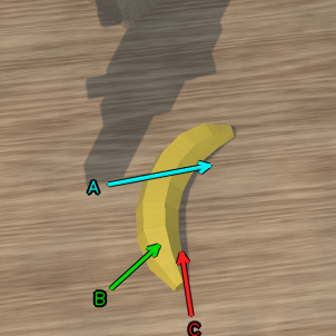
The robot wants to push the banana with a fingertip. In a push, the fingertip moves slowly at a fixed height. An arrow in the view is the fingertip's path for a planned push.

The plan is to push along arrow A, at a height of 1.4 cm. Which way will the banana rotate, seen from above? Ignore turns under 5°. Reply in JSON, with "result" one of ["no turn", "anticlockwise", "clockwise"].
{"result": "clockwise"}
